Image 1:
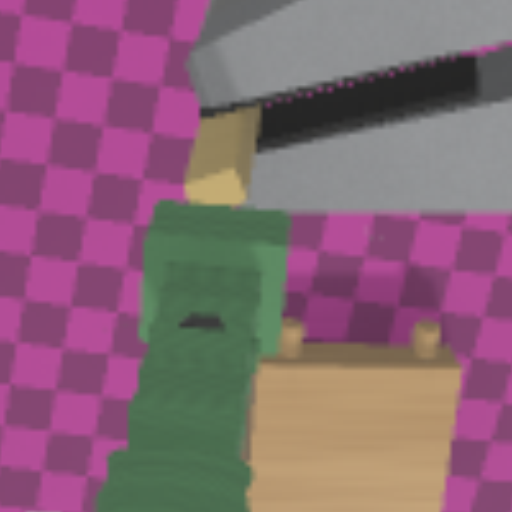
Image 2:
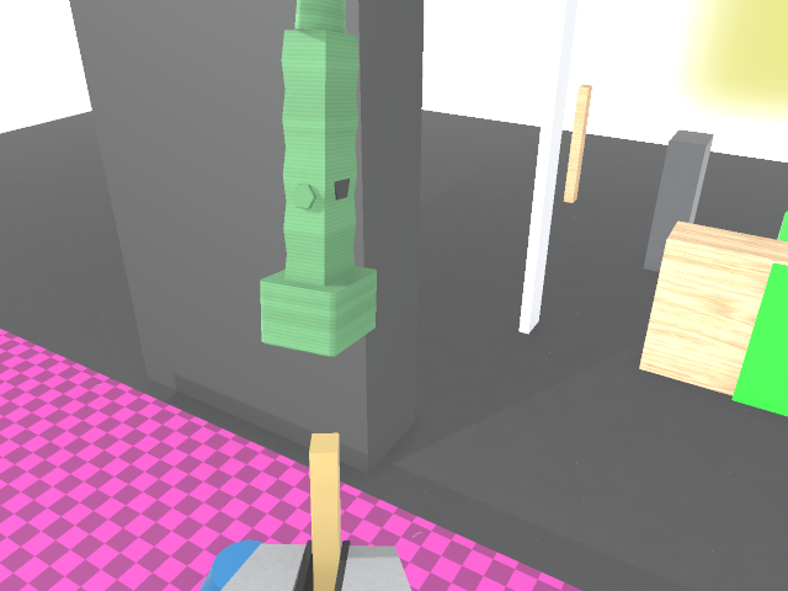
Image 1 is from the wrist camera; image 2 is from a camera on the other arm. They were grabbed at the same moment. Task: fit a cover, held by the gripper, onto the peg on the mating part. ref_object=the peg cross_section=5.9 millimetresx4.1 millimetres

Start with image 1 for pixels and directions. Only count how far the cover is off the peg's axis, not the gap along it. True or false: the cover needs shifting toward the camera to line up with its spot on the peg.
False

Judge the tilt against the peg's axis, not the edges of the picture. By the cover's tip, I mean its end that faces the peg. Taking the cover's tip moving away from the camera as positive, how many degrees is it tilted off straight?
2°

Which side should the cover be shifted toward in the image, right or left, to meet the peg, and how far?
Left, 1.7 mm

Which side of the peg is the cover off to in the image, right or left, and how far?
Right, 1.7 mm

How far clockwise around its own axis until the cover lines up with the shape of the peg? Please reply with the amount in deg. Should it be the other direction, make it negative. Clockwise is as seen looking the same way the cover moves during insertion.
-26
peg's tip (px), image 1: [215, 193]
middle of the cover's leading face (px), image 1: [219, 258]
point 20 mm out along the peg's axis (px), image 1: [198, 275]
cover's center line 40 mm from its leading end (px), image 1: [179, 472]
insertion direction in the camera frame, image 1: [0.05, -0.40, 0.92]
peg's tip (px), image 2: [324, 442]
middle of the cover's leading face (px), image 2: [320, 335]
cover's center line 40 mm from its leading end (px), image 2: [321, 25]
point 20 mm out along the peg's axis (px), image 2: [321, 314]
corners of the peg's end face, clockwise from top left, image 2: [312, 433], [338, 433], [337, 452], [308, 453]
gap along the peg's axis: 17.5 mm
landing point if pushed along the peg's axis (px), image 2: [323, 449]
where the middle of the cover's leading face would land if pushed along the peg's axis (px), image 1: [232, 187]
